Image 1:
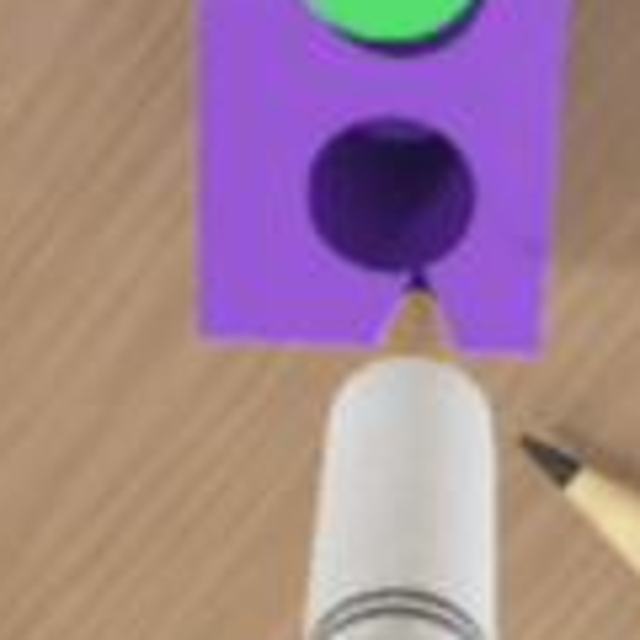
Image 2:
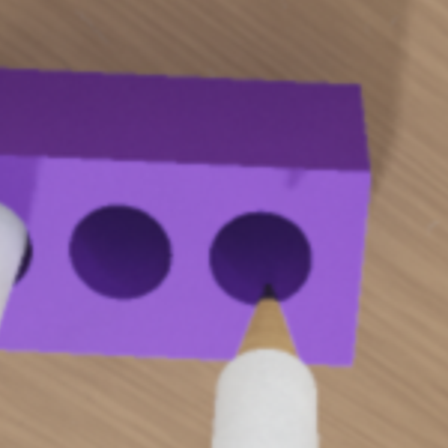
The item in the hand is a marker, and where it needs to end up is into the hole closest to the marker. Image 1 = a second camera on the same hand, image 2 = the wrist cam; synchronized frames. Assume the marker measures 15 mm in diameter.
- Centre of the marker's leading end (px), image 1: x=419, y=276
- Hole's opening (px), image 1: x=391, y=196
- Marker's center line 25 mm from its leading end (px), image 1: x=413, y=383
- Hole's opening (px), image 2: x=260, y=259
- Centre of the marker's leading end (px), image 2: x=268, y=287
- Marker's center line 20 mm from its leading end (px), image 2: x=267, y=345
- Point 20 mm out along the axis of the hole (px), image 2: x=258, y=311
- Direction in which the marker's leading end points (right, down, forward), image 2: [0.03, -0.59, 0.81]
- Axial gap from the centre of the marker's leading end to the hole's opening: 0.0178 m
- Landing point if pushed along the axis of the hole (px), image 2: x=269, y=242
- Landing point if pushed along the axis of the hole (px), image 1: x=423, y=210

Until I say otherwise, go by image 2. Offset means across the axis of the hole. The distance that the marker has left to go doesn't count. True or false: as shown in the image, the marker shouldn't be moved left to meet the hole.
False

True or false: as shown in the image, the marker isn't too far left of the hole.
True

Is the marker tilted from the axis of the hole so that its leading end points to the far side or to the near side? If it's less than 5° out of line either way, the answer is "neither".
neither

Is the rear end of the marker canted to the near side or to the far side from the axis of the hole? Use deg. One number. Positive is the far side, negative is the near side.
0

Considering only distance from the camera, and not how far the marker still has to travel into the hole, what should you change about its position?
Move it farther from the camera

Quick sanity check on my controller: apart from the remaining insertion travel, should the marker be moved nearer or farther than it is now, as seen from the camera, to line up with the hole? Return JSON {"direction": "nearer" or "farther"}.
{"direction": "farther"}

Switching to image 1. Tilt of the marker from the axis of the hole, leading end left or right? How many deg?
0°
